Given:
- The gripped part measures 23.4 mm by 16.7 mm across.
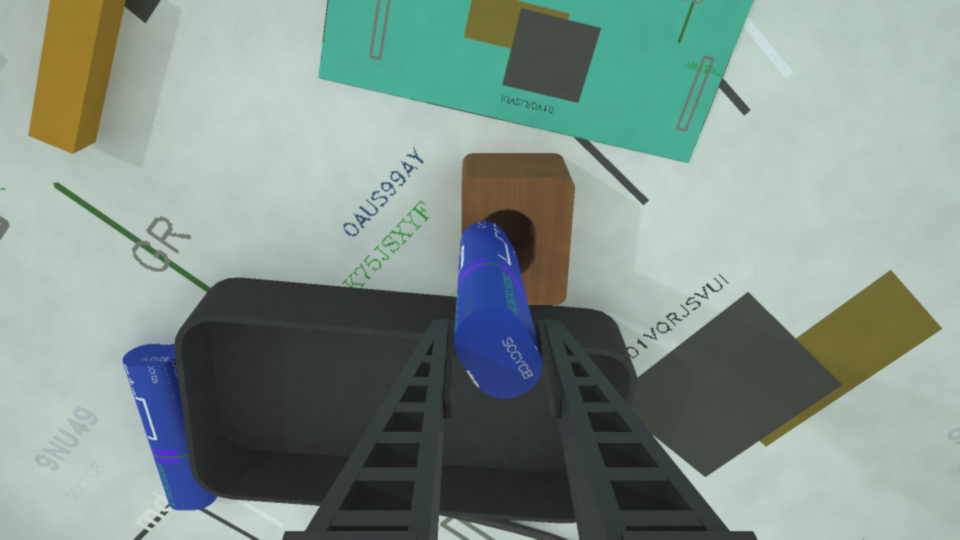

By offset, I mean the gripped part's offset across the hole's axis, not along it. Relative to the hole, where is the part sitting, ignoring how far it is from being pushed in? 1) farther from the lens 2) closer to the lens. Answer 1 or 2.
1
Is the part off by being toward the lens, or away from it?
Away from the lens, 0.8 mm.
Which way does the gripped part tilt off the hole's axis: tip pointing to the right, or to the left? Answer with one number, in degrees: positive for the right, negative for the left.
-1.0
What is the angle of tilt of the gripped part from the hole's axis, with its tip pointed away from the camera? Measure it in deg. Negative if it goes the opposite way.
9.7
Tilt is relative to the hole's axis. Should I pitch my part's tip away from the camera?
No.
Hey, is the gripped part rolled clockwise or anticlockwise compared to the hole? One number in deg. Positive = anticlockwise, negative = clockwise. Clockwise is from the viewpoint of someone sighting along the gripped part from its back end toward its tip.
29.9
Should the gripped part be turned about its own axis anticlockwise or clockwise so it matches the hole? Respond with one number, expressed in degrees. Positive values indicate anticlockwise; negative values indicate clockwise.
-29.9
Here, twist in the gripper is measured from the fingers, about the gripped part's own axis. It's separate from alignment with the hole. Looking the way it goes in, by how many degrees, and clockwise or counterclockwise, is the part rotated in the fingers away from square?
It's rotated 29.9° counterclockwise away from square.
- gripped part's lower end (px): (488, 252)
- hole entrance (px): (506, 245)
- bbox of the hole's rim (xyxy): [478, 210, 535, 277]
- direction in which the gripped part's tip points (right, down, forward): [0.00, -0.30, 0.95]
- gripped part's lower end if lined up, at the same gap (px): (507, 248)
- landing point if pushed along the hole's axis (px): (488, 249)
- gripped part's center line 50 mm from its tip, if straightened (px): (492, 328)
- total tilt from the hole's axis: 9.8°
